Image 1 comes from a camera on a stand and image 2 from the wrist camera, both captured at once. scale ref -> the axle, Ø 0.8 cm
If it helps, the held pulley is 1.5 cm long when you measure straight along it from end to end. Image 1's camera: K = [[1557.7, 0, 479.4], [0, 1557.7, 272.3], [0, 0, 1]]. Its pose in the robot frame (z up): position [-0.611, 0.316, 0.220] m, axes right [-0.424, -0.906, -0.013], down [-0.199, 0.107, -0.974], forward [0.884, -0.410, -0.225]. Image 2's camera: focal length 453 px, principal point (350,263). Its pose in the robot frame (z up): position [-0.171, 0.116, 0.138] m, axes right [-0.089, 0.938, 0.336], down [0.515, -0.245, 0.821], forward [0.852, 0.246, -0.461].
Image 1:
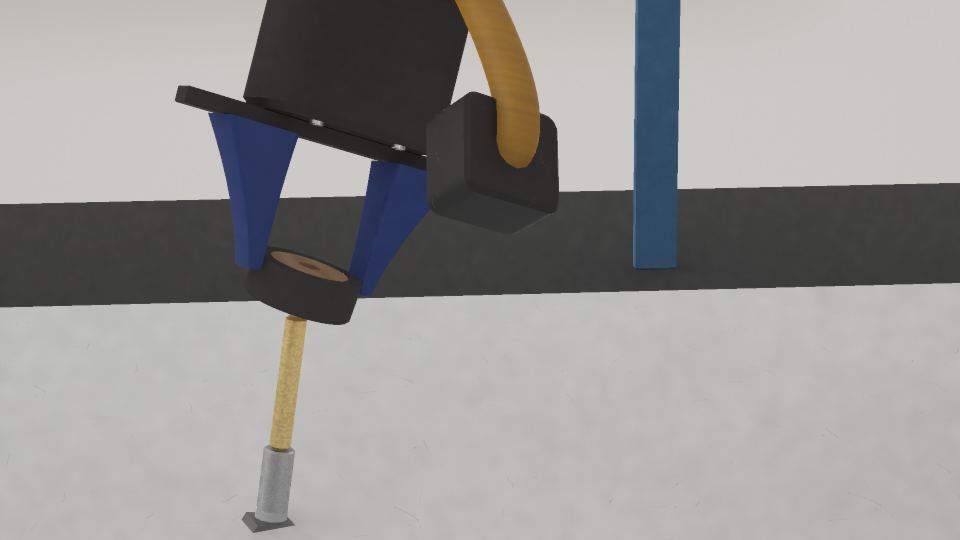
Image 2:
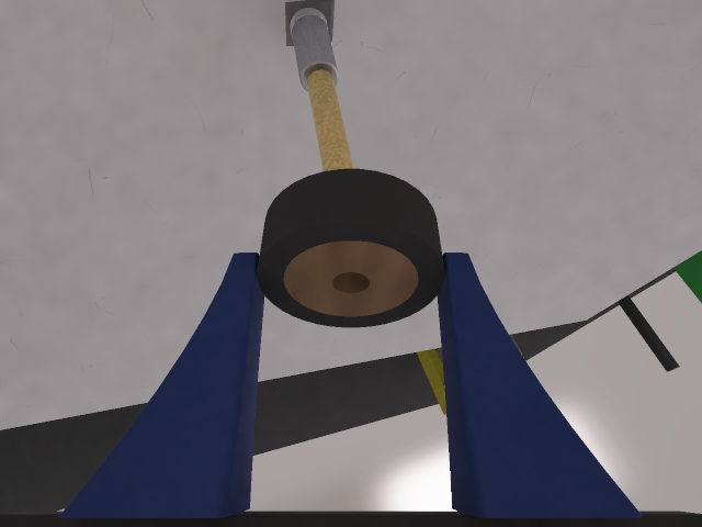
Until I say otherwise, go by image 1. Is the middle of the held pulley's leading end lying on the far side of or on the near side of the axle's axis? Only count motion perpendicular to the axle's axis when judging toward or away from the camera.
Far side

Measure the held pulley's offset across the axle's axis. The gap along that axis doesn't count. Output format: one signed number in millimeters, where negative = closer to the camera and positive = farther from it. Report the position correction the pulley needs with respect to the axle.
-1

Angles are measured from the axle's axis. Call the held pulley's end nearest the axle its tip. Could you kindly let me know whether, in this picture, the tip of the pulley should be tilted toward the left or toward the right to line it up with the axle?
The tip should be tilted toward the right.

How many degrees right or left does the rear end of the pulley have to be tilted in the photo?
11.5° left.

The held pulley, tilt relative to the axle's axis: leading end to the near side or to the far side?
Far side

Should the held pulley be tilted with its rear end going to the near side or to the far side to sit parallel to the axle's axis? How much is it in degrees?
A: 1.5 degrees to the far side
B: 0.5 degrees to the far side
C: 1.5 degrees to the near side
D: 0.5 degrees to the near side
A
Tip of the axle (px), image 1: (296,316)
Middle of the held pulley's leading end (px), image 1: (296,304)
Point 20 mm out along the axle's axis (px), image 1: (303,262)
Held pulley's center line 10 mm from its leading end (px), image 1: (305,278)
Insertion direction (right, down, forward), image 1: [-0.14, 0.98, 0.15]
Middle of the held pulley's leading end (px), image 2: (350,231)
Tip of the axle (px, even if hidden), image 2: (347,214)
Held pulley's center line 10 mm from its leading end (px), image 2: (350,264)
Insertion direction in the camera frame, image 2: [-0.17, -0.85, 0.50]
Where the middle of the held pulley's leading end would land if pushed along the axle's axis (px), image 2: (348,217)
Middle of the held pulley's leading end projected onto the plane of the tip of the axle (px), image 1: (295,315)

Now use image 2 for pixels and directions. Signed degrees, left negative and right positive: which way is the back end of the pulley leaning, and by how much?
-8.9°

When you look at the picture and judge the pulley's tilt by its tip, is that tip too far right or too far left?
The tip is too far right.
